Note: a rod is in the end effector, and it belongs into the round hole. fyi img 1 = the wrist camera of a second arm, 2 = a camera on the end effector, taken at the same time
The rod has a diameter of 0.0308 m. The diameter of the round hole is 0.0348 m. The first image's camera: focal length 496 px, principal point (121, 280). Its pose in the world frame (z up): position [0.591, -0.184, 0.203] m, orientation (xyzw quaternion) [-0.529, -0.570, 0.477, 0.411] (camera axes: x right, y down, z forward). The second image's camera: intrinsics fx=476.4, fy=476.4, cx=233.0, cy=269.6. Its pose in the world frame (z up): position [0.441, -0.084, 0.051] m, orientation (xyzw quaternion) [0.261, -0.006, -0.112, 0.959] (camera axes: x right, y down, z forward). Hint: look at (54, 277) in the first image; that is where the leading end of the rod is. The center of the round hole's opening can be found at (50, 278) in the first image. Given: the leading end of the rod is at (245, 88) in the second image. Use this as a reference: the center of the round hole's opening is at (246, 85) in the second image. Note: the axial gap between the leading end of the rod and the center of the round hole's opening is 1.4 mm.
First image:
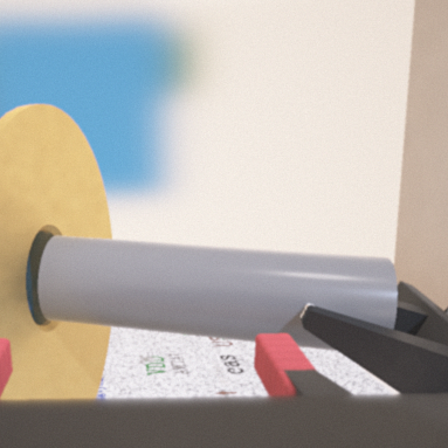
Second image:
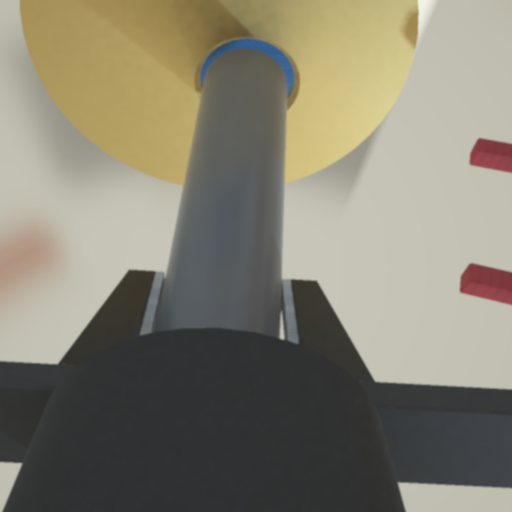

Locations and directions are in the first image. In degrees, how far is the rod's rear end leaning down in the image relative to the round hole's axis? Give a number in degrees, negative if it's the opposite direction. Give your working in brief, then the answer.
Tip at (54, 277)
50 mm back along its center line: (193, 289)
If it were straight, that would be at (193, 281)
The difference has a component of 8.7 px down in the image
At about 2.97 px/mm, that's 8.7 / 2.97 = 2.9 mm
Its rear end leans asin(2.9 / 50) = 3° that way, so its tip points up in the image
So: 3
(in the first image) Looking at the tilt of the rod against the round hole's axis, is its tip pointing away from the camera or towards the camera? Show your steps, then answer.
If it were straight, the rod would be seen about 66° from end-on
It's seen about 69° from end-on
Its rear end leans 69 - 66 = 3° away from the camera, so its tip points towards the camera
So: Towards
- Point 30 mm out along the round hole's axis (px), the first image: (130, 280)
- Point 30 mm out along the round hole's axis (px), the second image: (244, 145)
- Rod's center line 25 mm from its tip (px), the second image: (240, 133)
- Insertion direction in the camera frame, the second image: [0.04, -0.86, 0.50]
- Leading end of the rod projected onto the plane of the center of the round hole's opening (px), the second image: (245, 85)
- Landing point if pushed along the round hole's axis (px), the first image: (51, 277)
